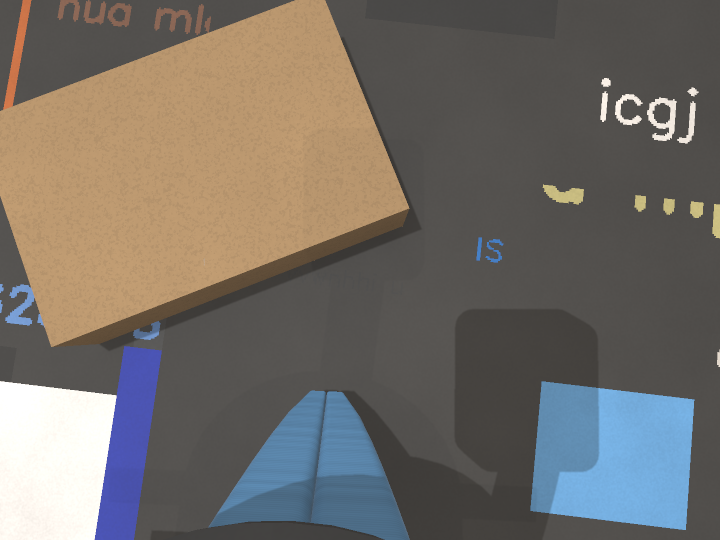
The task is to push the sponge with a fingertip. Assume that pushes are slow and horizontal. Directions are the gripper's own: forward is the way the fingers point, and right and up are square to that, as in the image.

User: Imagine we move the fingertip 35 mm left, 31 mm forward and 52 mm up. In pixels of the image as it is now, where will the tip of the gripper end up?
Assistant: (219, 202)

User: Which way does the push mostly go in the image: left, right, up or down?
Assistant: up

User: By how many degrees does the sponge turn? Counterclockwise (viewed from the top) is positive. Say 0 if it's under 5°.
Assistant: 0
